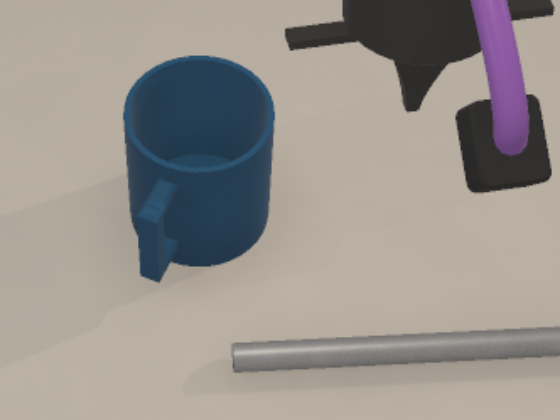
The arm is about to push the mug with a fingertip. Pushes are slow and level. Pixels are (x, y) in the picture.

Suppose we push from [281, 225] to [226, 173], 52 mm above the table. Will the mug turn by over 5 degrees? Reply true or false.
true
